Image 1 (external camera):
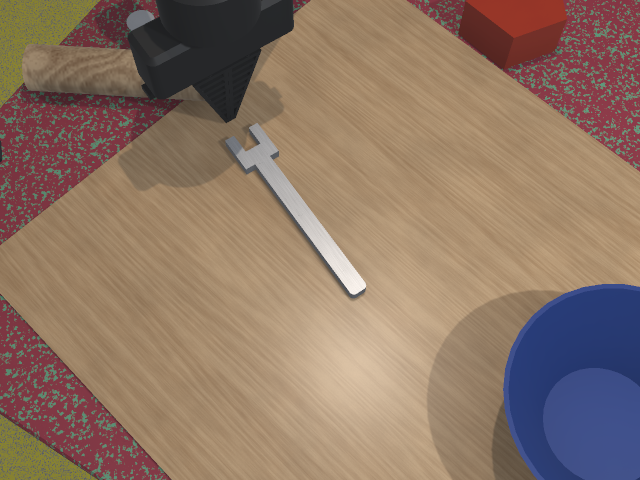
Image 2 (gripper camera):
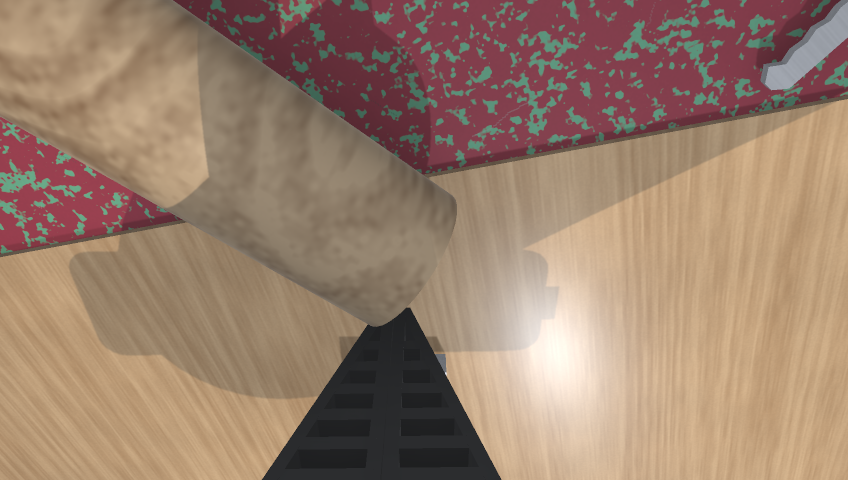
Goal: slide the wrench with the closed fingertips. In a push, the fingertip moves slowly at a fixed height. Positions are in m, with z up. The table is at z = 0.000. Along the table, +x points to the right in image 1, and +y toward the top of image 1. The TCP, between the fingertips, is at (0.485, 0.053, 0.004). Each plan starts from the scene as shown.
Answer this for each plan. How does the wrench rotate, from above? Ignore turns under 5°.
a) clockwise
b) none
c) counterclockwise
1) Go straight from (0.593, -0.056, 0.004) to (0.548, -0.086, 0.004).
a
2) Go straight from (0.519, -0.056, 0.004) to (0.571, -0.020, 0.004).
c
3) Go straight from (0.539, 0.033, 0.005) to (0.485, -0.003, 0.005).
c
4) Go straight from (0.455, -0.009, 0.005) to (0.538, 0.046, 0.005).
a
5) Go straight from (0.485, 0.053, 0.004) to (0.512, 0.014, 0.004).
b
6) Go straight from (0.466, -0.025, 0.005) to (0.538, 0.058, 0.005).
a
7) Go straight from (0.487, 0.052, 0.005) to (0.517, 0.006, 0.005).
b
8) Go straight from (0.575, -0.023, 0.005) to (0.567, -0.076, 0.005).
a
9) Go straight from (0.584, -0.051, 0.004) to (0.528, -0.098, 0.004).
a
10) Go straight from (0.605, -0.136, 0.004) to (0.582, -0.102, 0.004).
b
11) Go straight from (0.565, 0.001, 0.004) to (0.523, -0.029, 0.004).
c
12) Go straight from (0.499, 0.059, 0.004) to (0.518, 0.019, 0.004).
b
